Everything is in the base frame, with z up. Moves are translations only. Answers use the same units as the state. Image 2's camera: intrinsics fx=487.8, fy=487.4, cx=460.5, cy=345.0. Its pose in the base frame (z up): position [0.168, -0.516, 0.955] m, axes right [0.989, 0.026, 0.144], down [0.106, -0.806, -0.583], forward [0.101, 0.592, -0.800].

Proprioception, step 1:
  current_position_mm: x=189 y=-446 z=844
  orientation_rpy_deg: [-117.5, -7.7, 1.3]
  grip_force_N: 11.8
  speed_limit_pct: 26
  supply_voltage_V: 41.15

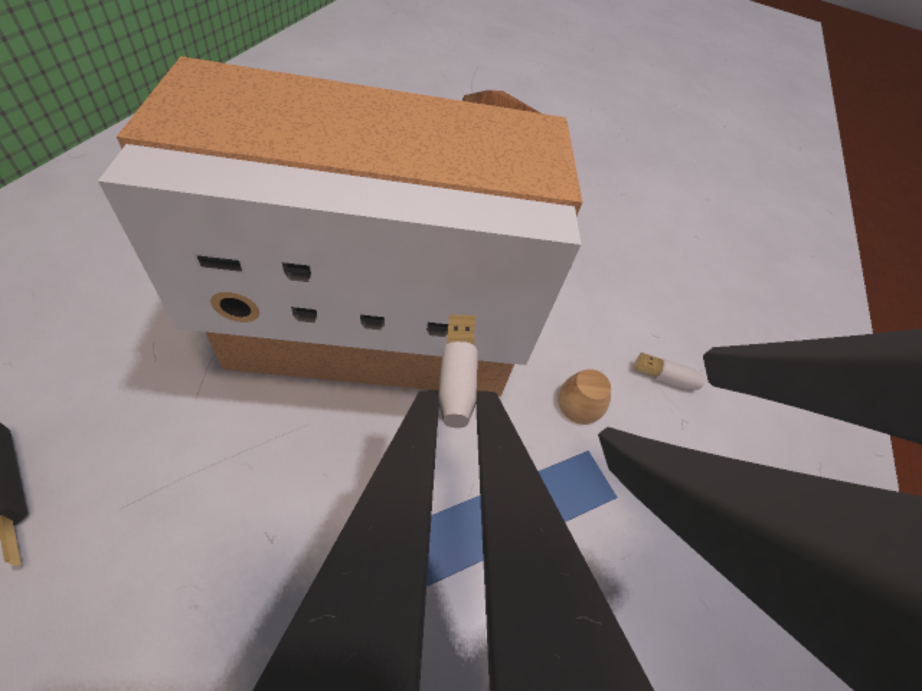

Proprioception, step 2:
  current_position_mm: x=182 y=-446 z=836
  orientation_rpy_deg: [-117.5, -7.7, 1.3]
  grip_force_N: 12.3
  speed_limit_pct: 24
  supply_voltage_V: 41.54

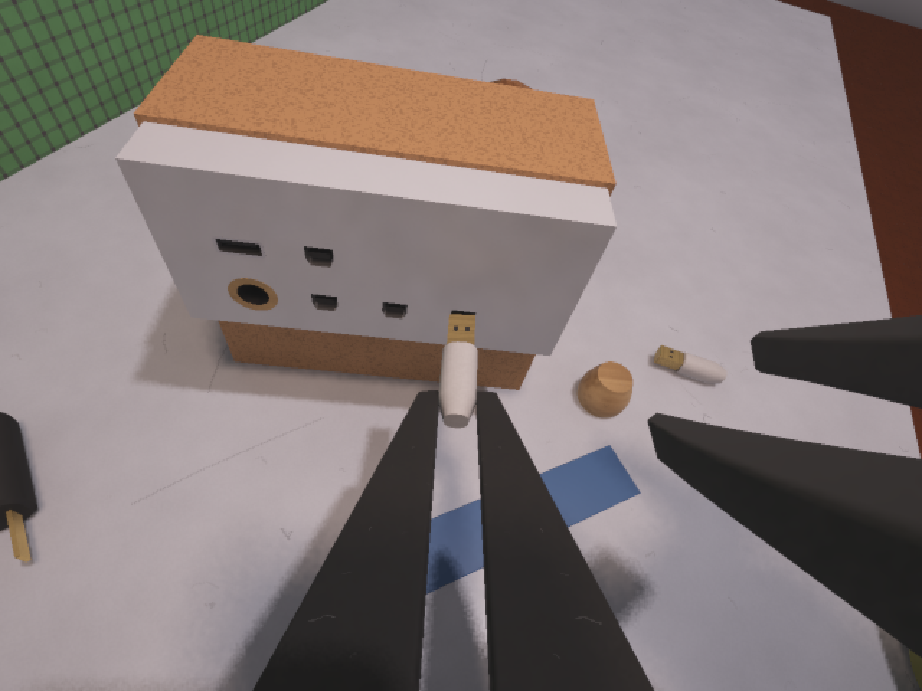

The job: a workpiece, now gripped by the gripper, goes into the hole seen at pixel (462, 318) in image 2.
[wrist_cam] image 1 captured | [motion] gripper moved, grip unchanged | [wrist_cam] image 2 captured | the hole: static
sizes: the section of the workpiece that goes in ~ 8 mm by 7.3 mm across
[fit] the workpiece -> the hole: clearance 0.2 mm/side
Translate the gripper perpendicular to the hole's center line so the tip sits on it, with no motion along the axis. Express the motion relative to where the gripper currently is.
x=1 y=0 z=-11
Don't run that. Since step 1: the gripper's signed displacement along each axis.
x=-7 y=0 z=-8
